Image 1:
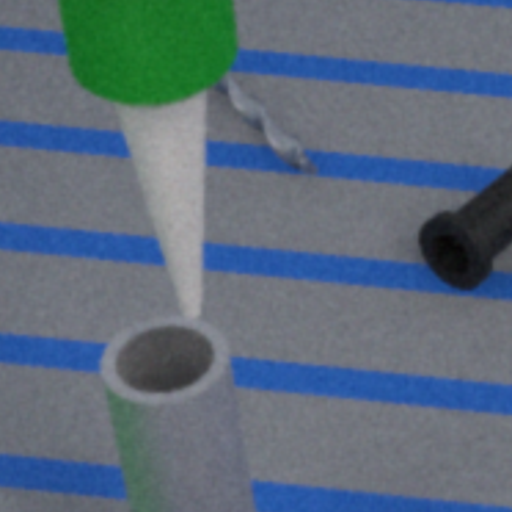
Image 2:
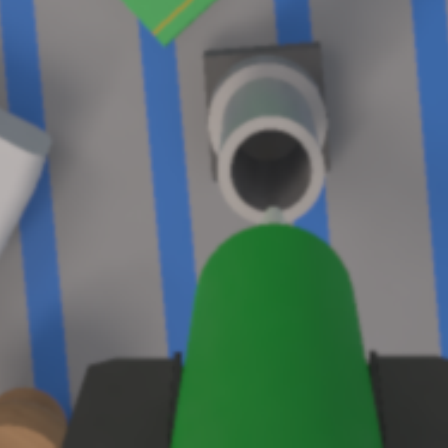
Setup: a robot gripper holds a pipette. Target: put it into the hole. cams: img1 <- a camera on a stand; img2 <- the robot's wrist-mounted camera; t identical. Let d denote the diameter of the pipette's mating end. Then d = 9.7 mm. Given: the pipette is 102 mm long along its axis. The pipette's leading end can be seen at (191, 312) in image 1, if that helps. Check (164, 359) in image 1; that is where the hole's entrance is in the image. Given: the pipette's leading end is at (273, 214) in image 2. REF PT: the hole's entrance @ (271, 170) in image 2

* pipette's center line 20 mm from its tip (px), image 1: (168, 156)
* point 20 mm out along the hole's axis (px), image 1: (135, 206)
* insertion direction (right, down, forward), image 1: [0.08, 0.72, 0.69]
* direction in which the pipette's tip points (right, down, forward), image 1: [0.05, 0.71, 0.70]
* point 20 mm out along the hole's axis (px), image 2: (273, 209)
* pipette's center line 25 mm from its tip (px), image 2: (274, 281)
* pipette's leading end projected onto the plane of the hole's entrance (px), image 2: (272, 201)
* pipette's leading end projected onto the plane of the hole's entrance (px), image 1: (200, 361)
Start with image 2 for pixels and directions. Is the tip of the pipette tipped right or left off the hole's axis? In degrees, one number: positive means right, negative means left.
1
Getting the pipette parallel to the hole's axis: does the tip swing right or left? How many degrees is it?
1° left
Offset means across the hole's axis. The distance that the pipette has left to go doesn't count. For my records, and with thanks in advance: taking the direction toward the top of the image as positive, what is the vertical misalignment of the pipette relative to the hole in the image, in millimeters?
-3.8 mm
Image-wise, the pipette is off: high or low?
Low
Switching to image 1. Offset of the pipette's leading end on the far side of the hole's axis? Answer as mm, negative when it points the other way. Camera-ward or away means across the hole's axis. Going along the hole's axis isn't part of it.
-1.3
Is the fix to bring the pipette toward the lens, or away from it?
Away from the lens, 1.3 mm.
